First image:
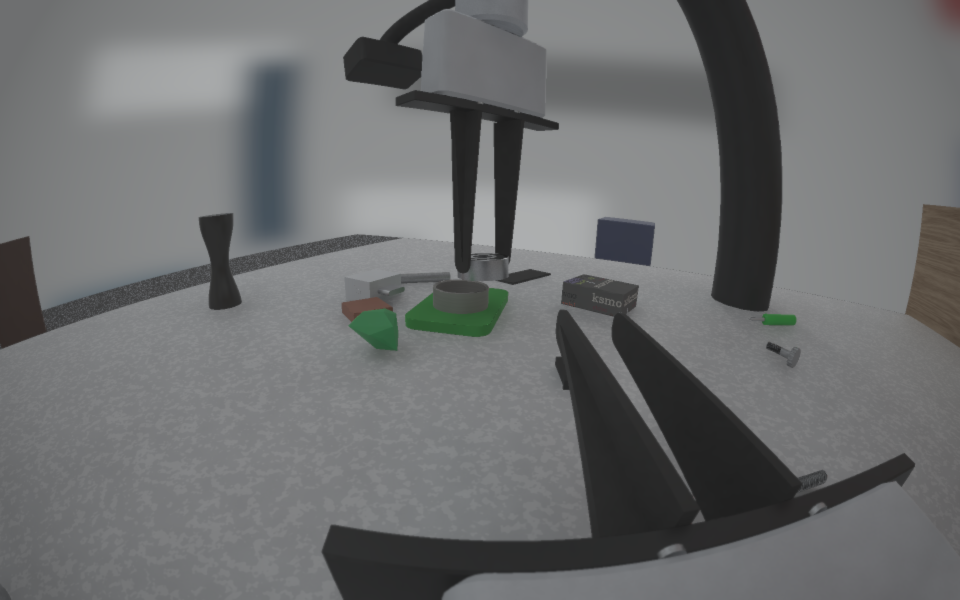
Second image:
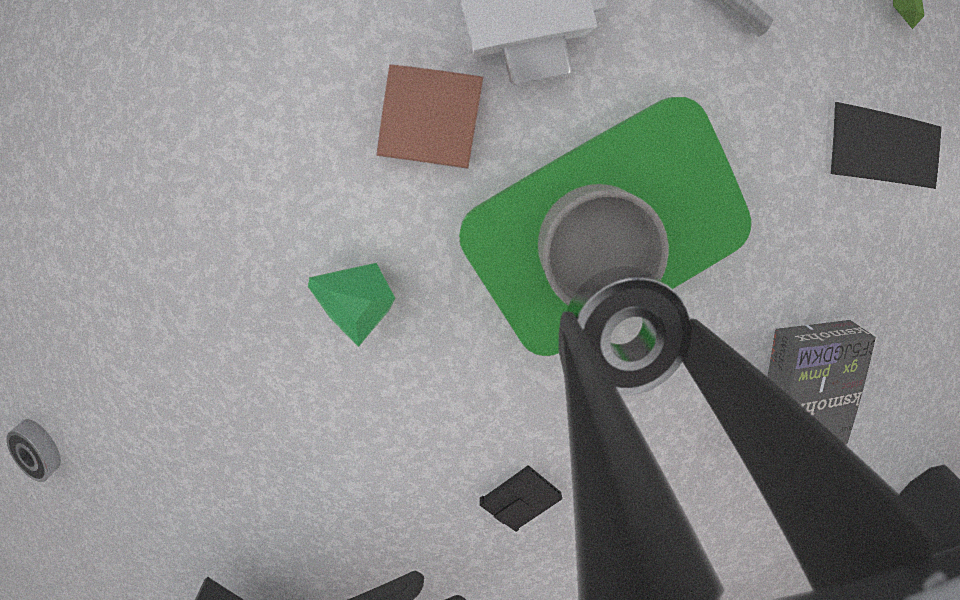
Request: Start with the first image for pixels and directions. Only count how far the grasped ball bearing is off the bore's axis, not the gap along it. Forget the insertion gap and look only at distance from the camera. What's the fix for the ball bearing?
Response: Move it away from the camera.

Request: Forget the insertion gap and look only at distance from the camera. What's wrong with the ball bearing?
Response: Too close to the camera.

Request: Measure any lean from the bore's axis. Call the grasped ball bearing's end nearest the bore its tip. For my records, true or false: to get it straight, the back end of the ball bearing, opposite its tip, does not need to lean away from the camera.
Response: True

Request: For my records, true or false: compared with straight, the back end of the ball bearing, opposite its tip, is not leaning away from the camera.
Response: False

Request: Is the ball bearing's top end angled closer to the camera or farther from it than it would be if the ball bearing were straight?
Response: It's angled farther from the camera.

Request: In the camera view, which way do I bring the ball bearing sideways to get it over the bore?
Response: To the left

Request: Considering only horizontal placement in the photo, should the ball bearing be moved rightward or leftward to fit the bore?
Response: It should be moved leftward.

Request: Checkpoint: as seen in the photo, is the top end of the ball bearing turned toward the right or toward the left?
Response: left
